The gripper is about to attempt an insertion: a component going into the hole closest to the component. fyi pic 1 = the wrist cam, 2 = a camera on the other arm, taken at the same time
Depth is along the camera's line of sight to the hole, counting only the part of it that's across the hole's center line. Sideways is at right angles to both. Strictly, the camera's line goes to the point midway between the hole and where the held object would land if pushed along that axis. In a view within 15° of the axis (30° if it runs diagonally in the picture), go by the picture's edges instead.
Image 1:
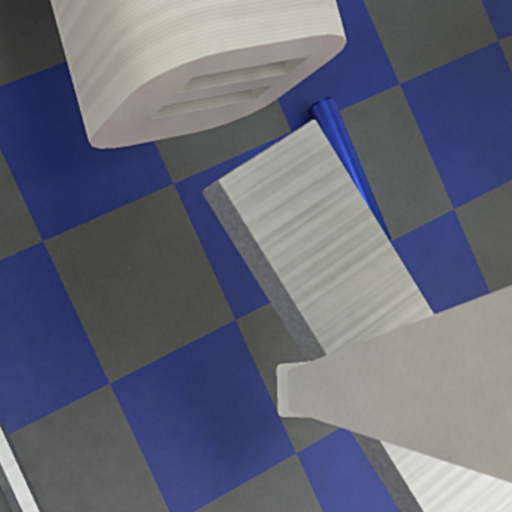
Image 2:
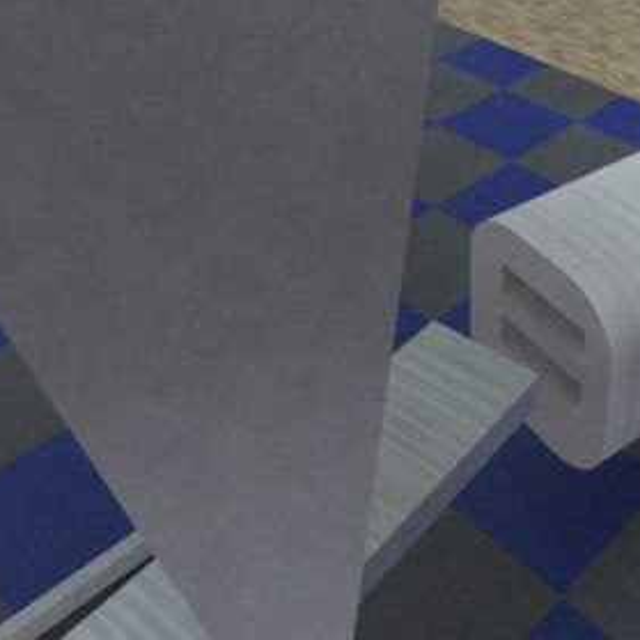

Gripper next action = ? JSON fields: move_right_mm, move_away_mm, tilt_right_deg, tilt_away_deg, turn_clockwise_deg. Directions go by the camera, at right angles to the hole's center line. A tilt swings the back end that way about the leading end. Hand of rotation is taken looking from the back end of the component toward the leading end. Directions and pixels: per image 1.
{"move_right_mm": 1.0, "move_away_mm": -3.1, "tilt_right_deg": -16, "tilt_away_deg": -8, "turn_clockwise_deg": 1}
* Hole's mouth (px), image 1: (243, 75)
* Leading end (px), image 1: (257, 155)
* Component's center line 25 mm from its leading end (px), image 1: (336, 282)
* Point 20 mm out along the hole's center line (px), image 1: (275, 194)
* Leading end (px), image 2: (485, 361)
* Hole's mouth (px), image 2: (541, 311)
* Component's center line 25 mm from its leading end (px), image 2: (383, 460)
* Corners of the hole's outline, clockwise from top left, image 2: (502, 263), (585, 333), (583, 364), (501, 293)
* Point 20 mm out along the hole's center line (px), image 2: (443, 364)
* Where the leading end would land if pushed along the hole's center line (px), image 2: (543, 328)
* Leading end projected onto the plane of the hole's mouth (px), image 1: (238, 82)
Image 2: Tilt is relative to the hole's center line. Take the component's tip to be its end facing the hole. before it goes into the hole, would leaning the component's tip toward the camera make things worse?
no
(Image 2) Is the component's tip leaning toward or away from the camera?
It's leaning away from the camera.
